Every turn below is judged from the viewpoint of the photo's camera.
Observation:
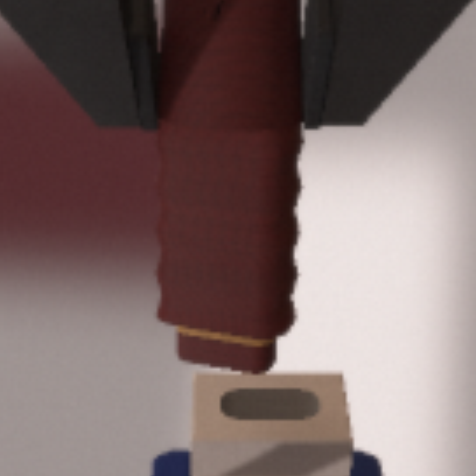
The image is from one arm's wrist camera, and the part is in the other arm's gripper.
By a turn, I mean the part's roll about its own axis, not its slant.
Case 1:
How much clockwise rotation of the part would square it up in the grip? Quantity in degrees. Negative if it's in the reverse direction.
-19
